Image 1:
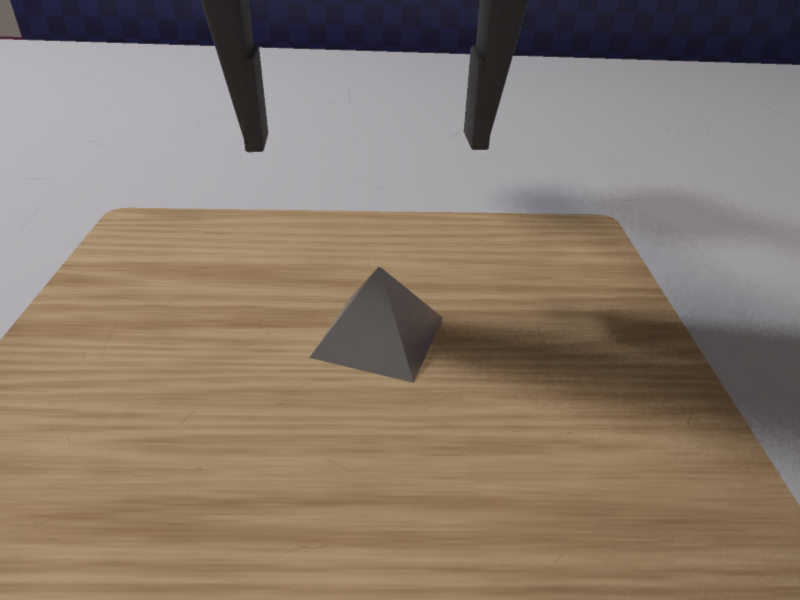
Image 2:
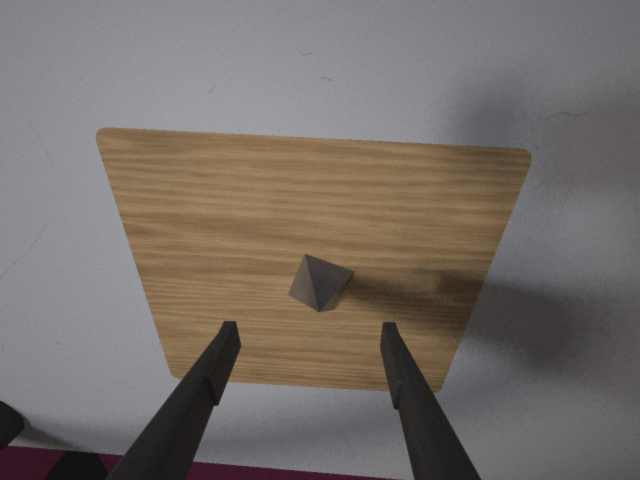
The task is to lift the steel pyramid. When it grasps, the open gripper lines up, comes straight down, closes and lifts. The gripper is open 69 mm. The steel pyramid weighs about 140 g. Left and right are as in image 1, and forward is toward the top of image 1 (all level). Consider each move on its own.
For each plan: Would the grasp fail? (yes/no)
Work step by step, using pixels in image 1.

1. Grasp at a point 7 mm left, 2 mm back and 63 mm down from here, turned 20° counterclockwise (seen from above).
Open fingertips: (268, 313) and (429, 275)
Their height above the table: 8 mm
Way in: clear.
The fingers overlap it by 9 mm from their tips.
They meet a corner or a slope.
That's too steep for friction to hold.
Answer: yes

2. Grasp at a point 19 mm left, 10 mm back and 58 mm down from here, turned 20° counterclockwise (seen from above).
Open fingertips: (229, 316) and (400, 277)
Their height above the table: 12 mm
Way in: clear.
The fingers overlap it by 7 mm from their tips.
They meet a corner or a slope.
That's too steep for friction to hold.
Answer: yes
